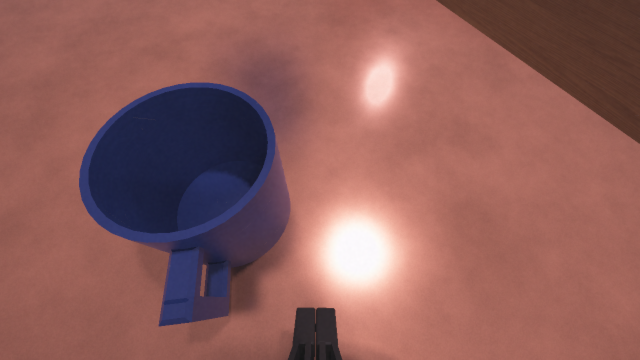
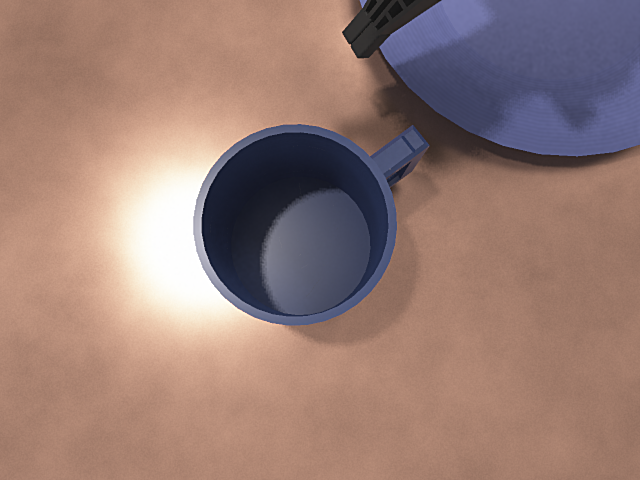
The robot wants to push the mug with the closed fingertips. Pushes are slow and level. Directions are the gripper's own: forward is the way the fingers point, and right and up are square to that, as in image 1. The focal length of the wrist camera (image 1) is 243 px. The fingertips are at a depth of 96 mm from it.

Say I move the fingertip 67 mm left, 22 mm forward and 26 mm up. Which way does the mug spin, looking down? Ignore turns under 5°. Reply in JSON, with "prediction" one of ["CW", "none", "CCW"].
{"prediction": "CW"}

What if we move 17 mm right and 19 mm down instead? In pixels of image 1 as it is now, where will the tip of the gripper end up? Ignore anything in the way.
[355, 355]
